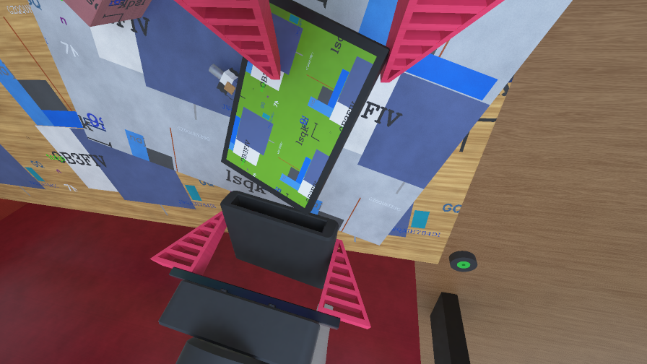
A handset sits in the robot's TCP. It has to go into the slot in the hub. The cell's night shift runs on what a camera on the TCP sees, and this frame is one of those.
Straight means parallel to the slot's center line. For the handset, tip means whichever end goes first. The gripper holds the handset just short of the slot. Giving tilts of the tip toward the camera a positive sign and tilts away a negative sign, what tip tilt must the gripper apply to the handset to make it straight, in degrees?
-3°
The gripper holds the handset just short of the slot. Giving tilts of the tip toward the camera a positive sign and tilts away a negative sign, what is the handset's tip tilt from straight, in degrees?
+3°
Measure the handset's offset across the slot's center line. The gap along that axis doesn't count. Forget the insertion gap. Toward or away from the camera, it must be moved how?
Toward the camera
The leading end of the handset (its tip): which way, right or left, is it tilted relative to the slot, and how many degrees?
Left, 20°
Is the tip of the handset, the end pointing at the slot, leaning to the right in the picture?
No
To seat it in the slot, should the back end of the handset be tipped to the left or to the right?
left
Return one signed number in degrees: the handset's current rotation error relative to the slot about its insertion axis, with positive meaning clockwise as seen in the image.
7
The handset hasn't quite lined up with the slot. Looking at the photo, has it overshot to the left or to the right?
It has overshot to the left.
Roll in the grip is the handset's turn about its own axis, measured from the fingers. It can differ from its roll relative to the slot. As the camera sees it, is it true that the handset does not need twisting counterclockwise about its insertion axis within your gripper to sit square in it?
No
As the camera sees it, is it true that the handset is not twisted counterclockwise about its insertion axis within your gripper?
Yes
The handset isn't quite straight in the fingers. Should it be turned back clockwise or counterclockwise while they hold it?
It should be turned back counterclockwise, 22 degrees.
